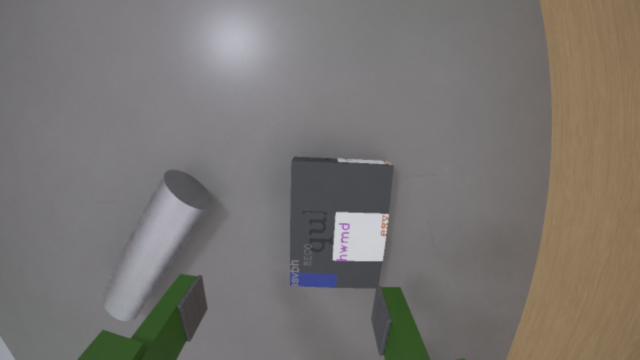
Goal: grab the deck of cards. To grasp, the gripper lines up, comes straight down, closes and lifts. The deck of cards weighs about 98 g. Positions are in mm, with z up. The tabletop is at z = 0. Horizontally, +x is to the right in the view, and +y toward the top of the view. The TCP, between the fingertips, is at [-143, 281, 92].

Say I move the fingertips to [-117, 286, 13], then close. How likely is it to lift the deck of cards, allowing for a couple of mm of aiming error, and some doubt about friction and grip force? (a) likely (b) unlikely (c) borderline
a
